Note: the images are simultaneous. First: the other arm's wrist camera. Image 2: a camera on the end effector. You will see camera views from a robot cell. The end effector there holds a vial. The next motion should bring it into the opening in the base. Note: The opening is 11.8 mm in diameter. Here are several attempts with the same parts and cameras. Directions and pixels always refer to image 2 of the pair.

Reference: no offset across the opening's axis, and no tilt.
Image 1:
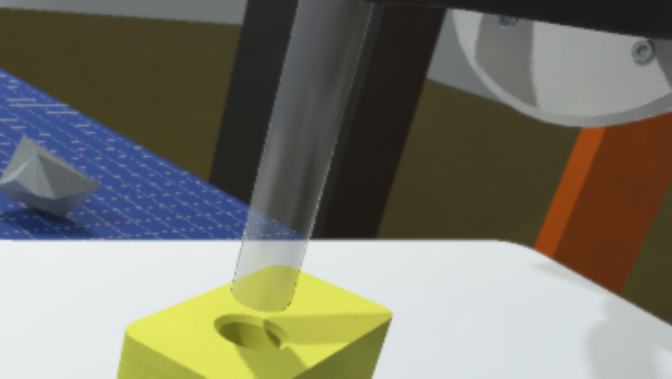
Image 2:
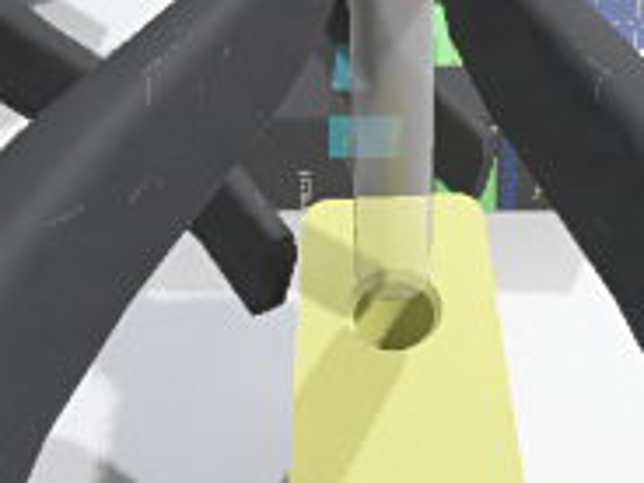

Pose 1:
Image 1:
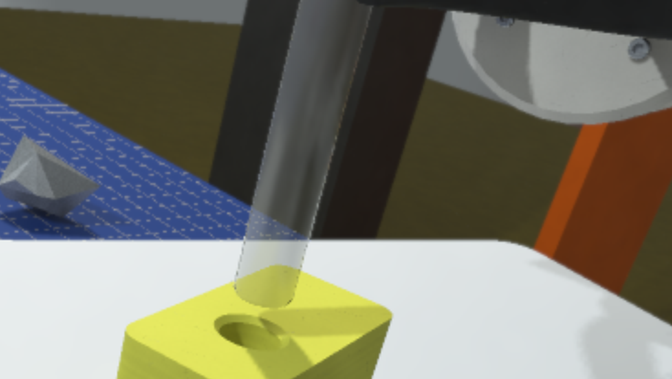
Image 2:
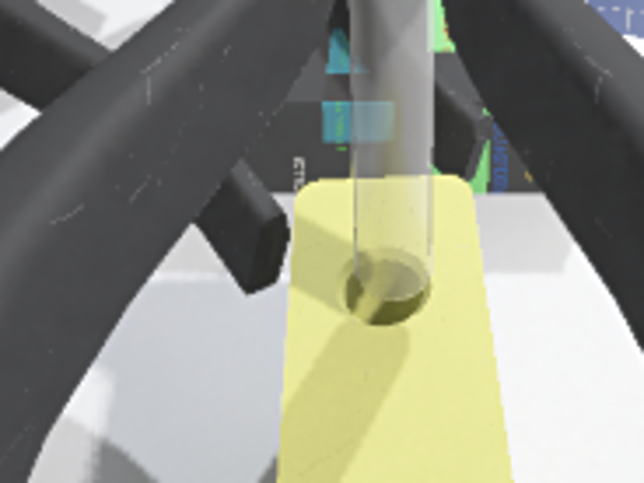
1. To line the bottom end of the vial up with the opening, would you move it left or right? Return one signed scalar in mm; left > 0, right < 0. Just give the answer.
1.5
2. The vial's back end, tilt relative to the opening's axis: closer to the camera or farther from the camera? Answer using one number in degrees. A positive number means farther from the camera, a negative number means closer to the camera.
0
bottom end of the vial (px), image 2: (393, 271)
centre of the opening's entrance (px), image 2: (383, 285)

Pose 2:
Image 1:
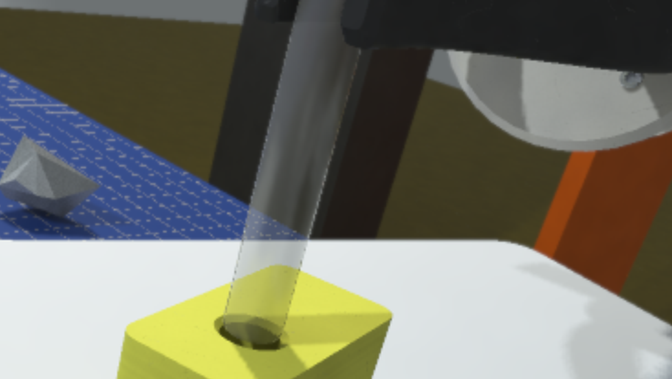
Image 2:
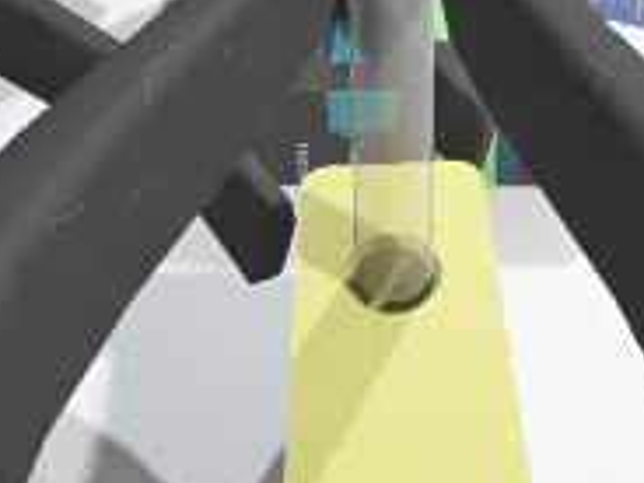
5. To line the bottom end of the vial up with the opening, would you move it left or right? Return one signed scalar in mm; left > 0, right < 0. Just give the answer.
0.1
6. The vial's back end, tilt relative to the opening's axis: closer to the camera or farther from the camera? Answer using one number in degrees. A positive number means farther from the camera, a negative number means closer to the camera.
0
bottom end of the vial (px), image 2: (393, 271)
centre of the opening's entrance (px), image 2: (392, 272)
